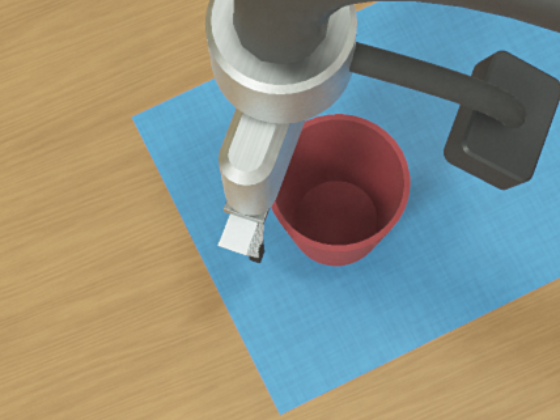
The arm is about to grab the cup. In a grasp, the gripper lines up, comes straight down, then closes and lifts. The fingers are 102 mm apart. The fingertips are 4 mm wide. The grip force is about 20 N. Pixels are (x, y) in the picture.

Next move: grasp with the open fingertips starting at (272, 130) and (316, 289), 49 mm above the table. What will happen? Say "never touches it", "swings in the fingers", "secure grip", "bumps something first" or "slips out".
slips out
